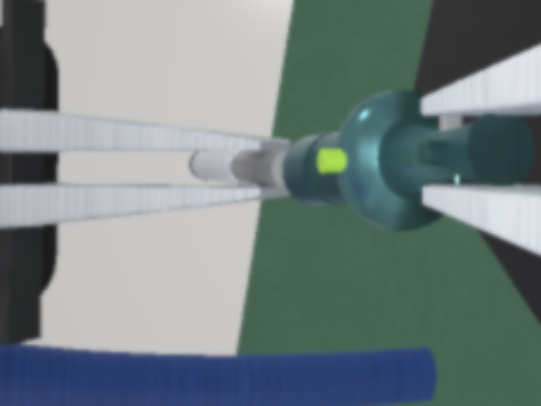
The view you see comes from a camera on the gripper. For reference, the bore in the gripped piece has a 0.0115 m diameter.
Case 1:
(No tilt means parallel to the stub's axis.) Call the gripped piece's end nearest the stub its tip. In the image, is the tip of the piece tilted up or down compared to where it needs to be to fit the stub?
down
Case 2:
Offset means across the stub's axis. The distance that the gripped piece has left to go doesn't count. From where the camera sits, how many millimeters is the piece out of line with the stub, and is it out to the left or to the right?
1.6 mm, to the left
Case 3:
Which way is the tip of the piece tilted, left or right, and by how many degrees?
Left, 4 degrees
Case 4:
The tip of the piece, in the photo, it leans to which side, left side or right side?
left
